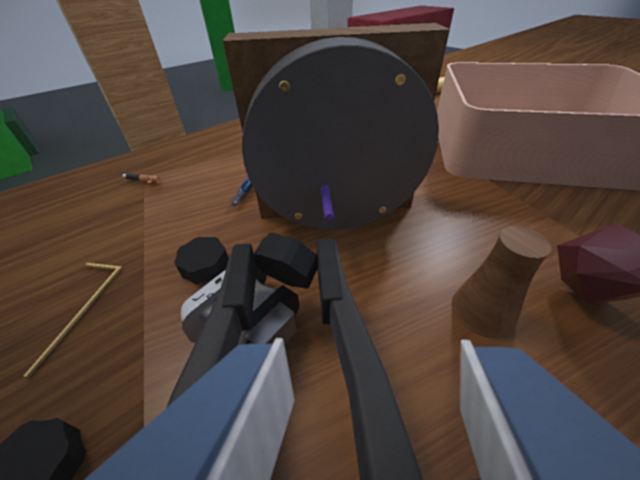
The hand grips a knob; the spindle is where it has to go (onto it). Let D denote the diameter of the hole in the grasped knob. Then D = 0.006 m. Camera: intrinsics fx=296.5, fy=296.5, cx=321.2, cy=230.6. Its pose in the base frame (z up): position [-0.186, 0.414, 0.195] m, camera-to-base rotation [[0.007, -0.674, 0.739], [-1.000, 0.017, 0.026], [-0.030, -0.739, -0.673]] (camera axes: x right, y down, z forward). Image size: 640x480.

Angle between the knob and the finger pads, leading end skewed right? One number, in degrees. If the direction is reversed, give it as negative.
27
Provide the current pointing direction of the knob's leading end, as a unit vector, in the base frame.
[0.89, -0.38, 0.27]
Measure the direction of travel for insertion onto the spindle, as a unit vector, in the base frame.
[1.00, 0.09, 0.00]
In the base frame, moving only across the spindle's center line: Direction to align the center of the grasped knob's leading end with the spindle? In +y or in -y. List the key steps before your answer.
Move right ≈ 23.0 mm, along [0.09, -1.00, 0.01]
Move away from the camera ≈ 3.3 mm, along [0.00, -0.01, -1.00]
y: 23.0 × -1.0 + 3.3 × -0.01 = -23.0 mm
Final answer: -y
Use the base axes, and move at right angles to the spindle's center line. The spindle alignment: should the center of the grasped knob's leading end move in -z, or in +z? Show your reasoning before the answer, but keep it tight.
Move right ≈ 23.0 mm, along [0.09, -1.00, 0.01]
Move away from the camera ≈ 3.3 mm, along [0.00, -0.01, -1.00]
z: 23.0 × 0.01 + 3.3 × -1.0 = -3.1 mm
Final answer: -z
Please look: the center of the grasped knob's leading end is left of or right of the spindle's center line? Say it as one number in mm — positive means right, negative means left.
-23.0
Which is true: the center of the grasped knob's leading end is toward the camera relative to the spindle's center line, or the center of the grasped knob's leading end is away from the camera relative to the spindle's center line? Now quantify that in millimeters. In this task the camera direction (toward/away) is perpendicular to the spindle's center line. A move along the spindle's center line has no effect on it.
3.3 mm toward
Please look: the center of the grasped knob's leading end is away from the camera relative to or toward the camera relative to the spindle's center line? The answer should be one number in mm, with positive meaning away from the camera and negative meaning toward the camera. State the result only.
-3.3
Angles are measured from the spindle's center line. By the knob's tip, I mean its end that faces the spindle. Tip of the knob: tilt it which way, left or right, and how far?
27° to the left
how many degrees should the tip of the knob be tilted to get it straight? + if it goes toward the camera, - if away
-17°
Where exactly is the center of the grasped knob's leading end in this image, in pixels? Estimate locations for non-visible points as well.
(291, 251)
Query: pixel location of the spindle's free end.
(329, 217)
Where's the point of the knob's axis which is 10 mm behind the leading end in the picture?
(283, 267)
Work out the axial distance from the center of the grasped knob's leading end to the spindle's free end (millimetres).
29.6
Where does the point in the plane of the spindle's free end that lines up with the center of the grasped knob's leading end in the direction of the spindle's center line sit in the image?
(291, 215)
